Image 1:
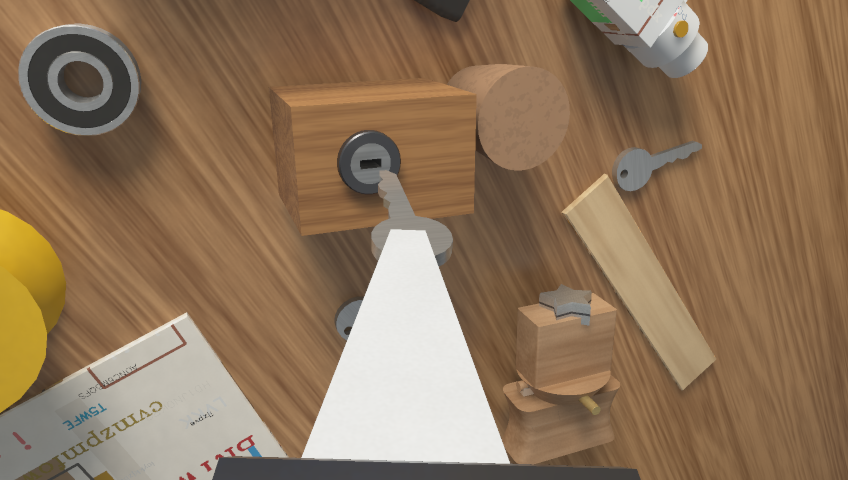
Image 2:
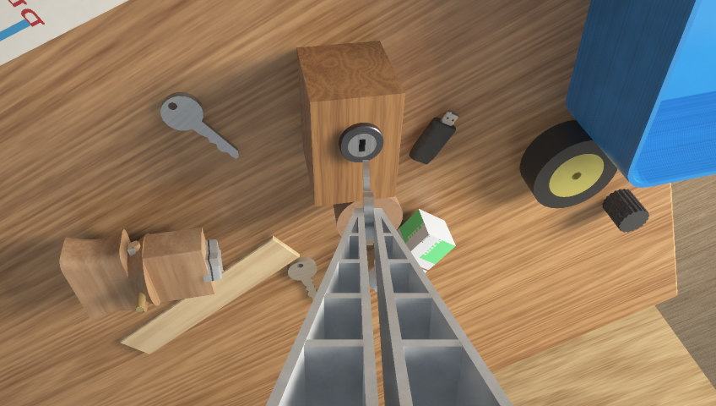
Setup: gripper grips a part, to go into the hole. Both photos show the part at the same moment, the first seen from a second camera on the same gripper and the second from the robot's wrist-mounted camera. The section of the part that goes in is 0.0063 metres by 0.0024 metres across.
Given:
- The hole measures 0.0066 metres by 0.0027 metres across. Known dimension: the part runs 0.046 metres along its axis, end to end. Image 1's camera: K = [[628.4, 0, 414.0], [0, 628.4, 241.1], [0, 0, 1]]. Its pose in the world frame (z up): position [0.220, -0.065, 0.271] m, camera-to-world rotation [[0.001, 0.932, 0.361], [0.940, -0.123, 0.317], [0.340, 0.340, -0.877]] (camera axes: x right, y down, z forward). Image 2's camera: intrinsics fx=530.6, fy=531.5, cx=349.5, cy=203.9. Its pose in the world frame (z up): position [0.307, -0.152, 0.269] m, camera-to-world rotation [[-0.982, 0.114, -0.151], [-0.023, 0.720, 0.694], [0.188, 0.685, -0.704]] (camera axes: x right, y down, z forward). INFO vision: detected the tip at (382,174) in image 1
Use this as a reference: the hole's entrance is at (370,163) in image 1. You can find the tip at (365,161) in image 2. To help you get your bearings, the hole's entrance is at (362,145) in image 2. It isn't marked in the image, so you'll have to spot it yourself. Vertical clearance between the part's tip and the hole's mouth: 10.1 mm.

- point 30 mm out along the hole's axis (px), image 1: (403,191)
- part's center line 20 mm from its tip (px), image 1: (397,208)
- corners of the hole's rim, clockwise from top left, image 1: (359,160), (381,158), (381,167), (360,169)
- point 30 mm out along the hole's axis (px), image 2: (378,193)
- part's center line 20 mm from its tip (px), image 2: (366,190)
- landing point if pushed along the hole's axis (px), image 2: (360,146)
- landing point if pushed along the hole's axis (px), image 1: (372,165)
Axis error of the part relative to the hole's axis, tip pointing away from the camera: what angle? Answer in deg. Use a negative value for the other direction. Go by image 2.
9
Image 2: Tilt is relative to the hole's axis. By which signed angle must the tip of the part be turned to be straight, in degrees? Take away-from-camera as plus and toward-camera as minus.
-9°
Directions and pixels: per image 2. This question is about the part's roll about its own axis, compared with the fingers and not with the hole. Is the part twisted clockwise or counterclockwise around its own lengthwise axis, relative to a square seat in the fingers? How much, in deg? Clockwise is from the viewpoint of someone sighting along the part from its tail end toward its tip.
0°
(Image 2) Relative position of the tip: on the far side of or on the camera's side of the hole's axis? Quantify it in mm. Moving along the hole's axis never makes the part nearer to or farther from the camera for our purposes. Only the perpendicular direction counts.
0.4 mm to the far side
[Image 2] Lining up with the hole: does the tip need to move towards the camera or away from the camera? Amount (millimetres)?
0.4 mm towards
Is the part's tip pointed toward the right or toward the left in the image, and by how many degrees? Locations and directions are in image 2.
Toward the right, 9°
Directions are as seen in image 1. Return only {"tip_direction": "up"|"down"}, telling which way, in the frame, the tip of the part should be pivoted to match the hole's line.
{"tip_direction": "down"}
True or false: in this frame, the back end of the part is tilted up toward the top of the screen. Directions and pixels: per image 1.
False
